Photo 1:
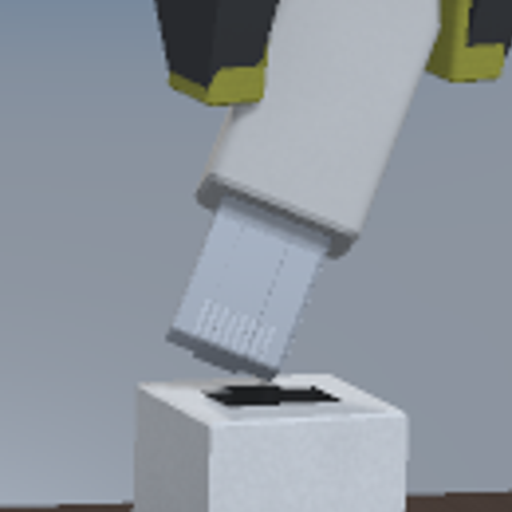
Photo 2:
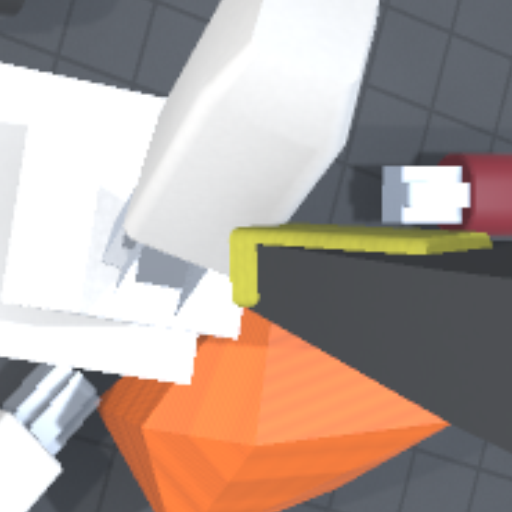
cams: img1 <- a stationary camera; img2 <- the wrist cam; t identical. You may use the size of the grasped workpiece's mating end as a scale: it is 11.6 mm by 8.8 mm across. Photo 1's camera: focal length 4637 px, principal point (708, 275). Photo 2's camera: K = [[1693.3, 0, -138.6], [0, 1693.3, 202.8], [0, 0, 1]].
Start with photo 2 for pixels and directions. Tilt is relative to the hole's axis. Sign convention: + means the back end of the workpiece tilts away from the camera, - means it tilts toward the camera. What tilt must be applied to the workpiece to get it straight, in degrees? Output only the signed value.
+13.0
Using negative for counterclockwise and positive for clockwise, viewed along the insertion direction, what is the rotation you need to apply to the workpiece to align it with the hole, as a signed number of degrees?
-17.7°
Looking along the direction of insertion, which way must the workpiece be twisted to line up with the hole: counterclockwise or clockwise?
counterclockwise
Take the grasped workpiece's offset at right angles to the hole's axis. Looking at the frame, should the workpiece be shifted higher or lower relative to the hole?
Higher
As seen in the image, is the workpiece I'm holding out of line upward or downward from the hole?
downward
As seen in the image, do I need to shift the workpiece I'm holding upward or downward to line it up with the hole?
upward
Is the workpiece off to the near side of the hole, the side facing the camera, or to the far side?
near
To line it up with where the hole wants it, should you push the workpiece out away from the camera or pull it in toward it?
Push out
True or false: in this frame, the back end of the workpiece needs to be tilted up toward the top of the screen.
False
